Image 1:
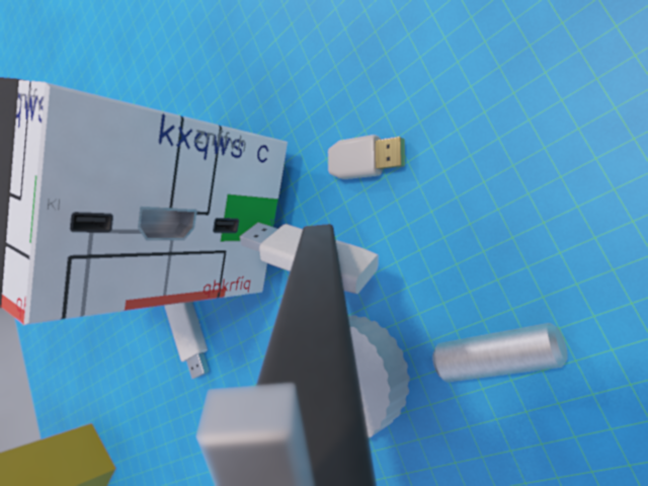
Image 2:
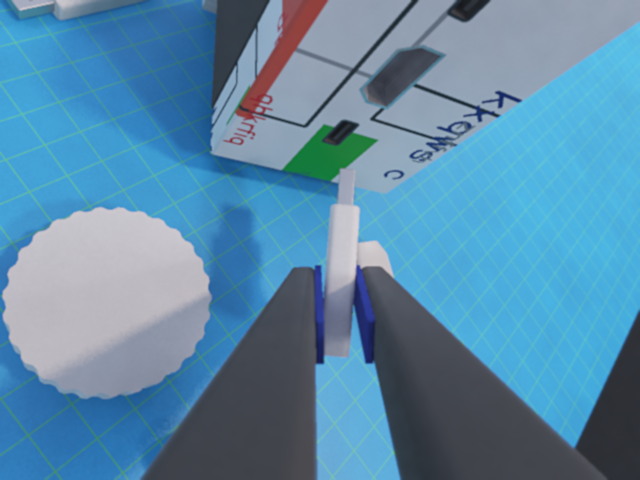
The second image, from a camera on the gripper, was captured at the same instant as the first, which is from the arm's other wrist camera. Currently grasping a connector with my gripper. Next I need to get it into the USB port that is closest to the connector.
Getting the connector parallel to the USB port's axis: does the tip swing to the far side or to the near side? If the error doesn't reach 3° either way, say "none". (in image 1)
far side
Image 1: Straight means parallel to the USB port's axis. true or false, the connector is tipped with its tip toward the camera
true
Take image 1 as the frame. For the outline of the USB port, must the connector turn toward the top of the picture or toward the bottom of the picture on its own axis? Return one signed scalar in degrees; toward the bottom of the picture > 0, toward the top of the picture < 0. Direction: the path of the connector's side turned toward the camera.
-28
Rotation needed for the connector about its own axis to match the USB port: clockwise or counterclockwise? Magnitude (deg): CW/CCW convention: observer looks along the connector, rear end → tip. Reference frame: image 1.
28° clockwise
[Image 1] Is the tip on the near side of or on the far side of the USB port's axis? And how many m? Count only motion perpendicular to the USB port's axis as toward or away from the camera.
0.0021 m to the near side
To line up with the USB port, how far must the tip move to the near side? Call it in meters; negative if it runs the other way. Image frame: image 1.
-0.0021
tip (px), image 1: (249, 233)
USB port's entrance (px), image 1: (226, 225)
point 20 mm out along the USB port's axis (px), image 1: (259, 236)
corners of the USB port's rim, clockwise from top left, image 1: (215, 219), (237, 220), (236, 231), (214, 231)
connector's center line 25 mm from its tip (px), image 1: (301, 251)
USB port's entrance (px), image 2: (340, 133)
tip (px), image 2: (346, 176)
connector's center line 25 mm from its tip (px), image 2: (340, 256)
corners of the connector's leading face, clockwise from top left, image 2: (340, 167), (355, 169), (352, 184), (338, 183)
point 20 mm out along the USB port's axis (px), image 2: (343, 189)
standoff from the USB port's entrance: 0.0165 m
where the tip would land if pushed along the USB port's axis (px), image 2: (343, 129)
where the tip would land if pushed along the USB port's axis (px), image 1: (222, 225)
